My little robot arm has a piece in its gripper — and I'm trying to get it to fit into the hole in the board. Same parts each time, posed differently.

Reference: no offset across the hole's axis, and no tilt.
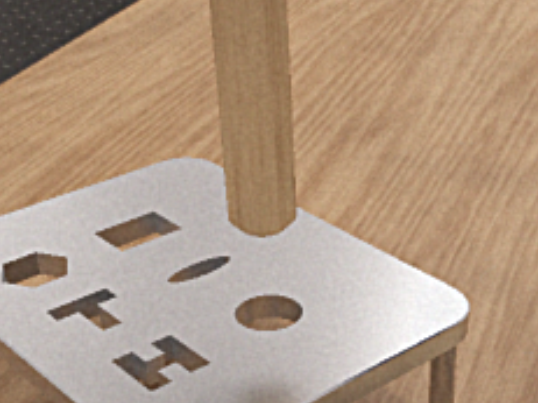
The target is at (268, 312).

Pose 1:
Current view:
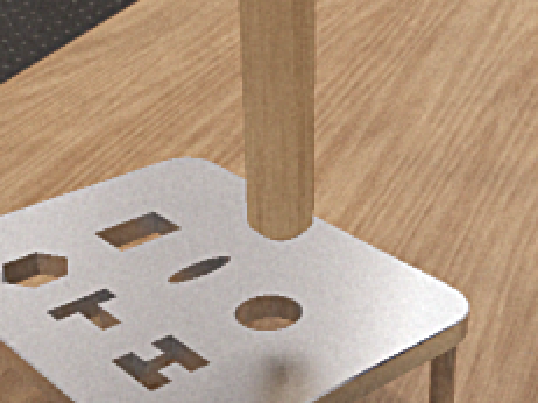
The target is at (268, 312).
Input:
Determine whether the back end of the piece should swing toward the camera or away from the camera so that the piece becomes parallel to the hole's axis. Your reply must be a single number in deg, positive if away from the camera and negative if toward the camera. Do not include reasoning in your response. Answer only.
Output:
5
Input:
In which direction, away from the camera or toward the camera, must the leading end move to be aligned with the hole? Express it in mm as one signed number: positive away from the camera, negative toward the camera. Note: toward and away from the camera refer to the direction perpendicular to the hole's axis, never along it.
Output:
-5

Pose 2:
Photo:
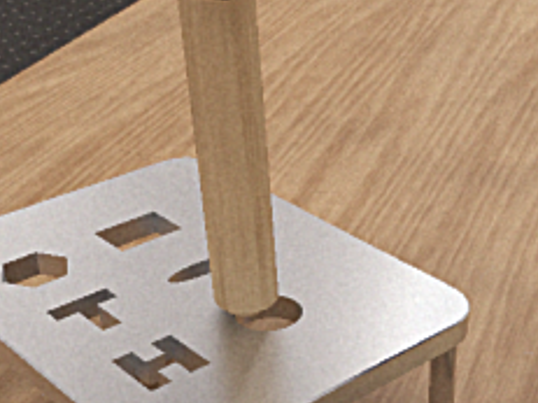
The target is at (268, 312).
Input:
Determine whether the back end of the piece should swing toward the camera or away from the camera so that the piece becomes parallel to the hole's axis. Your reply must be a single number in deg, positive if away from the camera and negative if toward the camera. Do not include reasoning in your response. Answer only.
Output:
2
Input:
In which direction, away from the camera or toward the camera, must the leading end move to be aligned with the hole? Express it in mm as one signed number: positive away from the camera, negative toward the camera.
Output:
-3

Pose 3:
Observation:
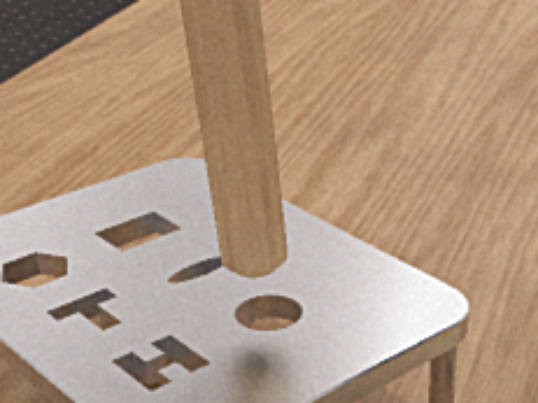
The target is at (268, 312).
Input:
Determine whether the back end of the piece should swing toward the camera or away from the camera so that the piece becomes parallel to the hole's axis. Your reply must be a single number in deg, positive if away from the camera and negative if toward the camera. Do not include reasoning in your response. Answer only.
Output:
3

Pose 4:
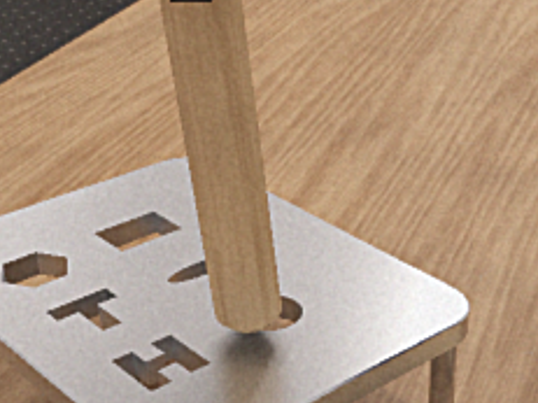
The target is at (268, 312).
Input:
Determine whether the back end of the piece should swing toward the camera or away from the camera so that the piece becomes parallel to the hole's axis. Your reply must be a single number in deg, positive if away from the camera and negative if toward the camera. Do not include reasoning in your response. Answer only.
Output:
2
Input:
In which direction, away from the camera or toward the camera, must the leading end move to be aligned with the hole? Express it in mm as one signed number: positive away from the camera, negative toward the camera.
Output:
6

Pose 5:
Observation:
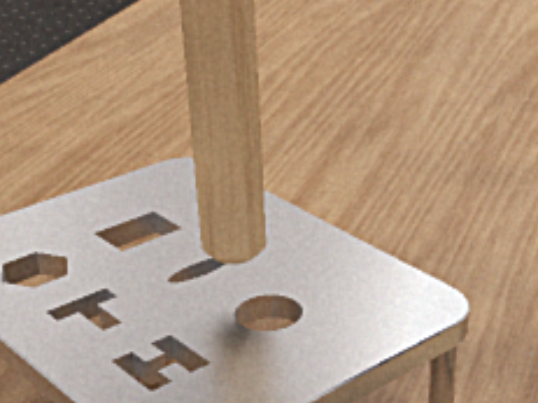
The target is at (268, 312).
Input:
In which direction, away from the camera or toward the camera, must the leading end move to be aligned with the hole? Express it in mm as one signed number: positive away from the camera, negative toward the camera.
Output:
-8

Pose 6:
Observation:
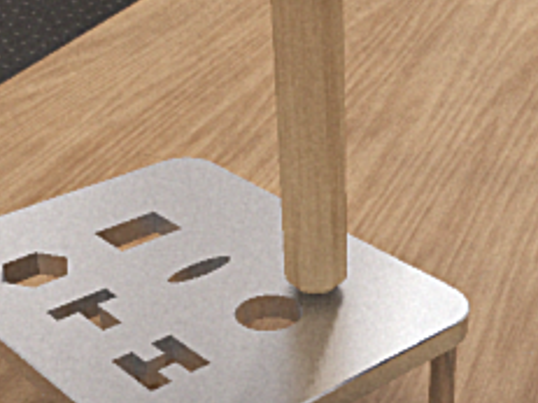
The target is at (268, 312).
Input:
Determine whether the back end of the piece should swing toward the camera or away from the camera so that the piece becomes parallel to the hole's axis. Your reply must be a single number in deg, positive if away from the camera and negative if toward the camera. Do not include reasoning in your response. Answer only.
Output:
0
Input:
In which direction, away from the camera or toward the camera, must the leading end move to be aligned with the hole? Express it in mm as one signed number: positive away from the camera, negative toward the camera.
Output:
-9

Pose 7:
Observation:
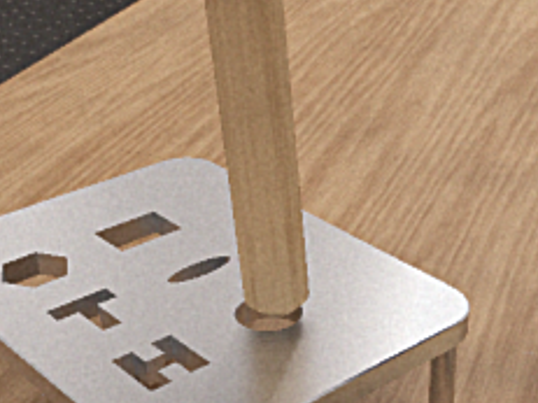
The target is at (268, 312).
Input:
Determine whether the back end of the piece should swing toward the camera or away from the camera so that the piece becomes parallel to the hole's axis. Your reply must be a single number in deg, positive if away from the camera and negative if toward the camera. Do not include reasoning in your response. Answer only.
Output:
1
